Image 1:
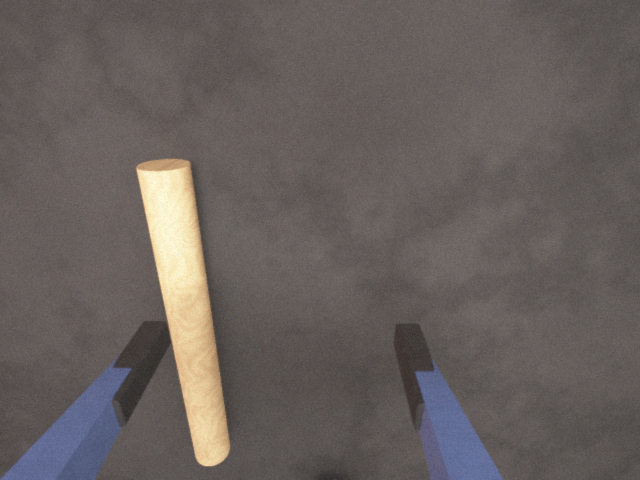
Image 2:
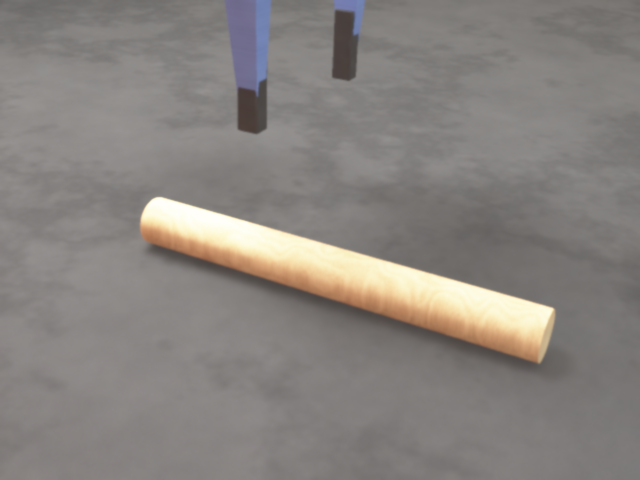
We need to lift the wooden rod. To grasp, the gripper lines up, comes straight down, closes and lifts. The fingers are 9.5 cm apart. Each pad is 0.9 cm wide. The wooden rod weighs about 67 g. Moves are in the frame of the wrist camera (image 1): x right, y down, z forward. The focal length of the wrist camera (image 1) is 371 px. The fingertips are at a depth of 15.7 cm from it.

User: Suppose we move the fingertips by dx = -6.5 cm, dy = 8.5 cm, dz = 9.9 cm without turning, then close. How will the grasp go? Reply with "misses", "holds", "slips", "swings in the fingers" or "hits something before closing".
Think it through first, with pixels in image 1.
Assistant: Open fingertips: [133, 419] and [270, 421]
Their height above the table: 2.2 cm
Way in: clear.
The fingers overlap it by 0.3 cm from their tips.
They meet a corner or a slope.
That's too steep for friction to hold.
Answer: slips

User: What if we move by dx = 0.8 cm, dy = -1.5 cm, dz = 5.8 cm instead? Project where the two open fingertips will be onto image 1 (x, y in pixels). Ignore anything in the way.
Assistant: [224, 281] and [388, 283]

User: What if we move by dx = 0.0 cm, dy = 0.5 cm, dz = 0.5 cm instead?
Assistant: [174, 340] and [391, 342]
